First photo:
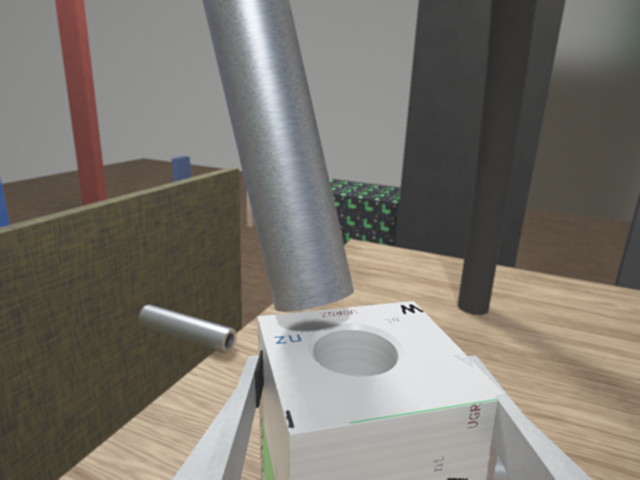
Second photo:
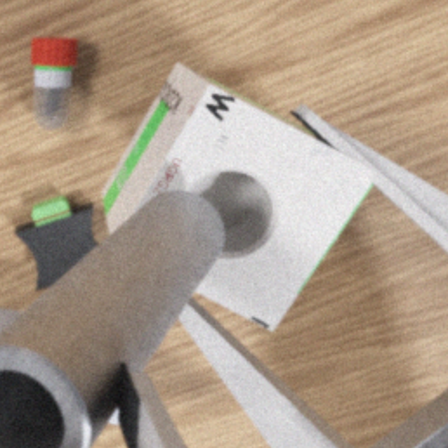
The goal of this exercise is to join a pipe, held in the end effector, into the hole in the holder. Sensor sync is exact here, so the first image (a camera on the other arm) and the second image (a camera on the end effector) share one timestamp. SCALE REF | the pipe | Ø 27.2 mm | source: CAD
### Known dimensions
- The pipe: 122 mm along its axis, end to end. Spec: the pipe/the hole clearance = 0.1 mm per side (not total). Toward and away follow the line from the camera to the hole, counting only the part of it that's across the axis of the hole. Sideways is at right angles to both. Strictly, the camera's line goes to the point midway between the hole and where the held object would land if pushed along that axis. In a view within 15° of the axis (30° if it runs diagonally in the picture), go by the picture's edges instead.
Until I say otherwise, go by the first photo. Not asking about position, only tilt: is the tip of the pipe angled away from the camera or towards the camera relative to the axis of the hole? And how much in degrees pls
Towards, 15°

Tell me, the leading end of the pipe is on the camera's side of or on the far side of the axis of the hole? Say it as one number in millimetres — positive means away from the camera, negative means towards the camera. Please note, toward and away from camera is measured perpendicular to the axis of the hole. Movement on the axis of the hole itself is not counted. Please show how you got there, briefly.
The first photo: tip at (314,299), hole at (355,347)
The second photo: tip at (179,232), hole at (229,213)
Let g be the gap along the axis, d the offset away from the first photo's camera, and s the offset to the right in the first photo
s ≈ -14.2 mm
In the first photo it looks 14.5 mm out along the axis: 0.85 g + 0.53 d + 0.03 s = 14.5
In the second photo it looks -3.3 mm out along the axis: 0.33 g - 0.93 d - 0.14 s = -3.3
Solving: g = 11.5 mm, d = 9.8 mm
Final answer: 9.8

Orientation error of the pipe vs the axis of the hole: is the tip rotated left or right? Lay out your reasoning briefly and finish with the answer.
Tip at (314,299)
50 mm back along its center line: (280,152)
If it were straight, that would be at (318,148)
The difference has a component of 41.6 px left
At about 3.18 px/mm, that's 41.6 / 3.18 = 13.1 mm
Its back end leans asin(13.1 / 50) = 15° that way, so its tip points right
Final answer: Right

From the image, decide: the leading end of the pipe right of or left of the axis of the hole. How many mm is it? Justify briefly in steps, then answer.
Tip at (314,299), hole at (355,347)
Gap along the axis ≈ 11.5 mm
Pushed straight in, it lands at (313,329)
Its miss has a component of 42.8 px left
Scale that way ≈ 3.01 px/mm
Offset = 42.8 / 3.01 = 14.2 mm
Final answer: Left, 14.2 mm
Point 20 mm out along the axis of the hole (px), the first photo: (359,290)
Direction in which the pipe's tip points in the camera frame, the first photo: [0.22, 0.97, 0.06]
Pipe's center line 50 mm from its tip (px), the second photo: (132,285)
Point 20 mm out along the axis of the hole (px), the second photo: (242,232)
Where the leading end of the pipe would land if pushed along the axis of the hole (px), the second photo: (174,221)

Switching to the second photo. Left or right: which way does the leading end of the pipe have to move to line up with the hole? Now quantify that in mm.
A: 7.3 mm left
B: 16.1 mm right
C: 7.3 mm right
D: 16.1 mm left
B
